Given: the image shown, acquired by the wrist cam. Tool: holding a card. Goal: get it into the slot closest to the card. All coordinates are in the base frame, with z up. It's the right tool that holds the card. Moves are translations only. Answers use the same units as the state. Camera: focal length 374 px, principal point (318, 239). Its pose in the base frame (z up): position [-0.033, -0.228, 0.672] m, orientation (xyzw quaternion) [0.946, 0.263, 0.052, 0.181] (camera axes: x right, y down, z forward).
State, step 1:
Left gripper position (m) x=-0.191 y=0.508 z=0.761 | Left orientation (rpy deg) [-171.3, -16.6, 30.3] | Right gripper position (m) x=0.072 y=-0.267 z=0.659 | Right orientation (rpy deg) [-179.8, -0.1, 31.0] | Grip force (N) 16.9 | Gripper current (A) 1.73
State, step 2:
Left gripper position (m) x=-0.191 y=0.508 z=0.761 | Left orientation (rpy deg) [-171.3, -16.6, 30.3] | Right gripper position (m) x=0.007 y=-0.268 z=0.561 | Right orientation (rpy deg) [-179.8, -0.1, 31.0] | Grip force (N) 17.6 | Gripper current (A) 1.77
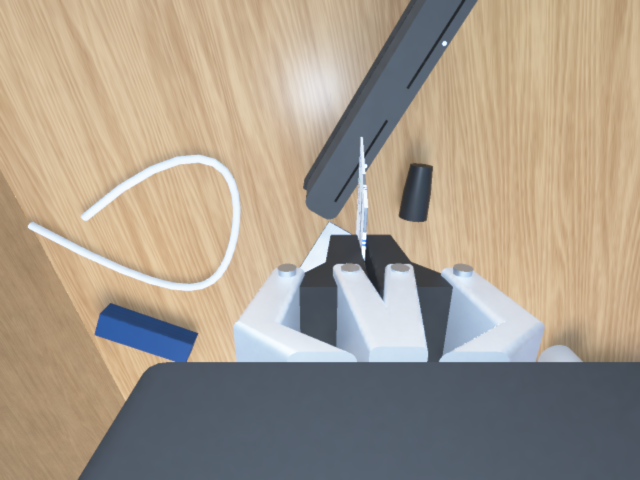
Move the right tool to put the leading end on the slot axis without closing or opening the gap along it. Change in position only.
x=-0.001 y=0.009 z=0.000
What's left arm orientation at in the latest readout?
[-171.3, -16.6, 30.3]
